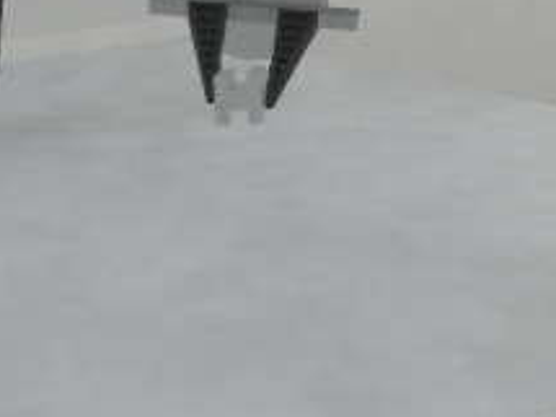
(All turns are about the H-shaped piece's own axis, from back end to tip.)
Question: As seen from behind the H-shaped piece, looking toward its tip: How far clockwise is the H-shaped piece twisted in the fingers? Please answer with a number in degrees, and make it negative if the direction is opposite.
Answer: 8
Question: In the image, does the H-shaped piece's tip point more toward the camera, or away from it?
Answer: toward
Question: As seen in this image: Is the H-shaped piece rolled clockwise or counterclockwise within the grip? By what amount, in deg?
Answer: 8 degrees counterclockwise
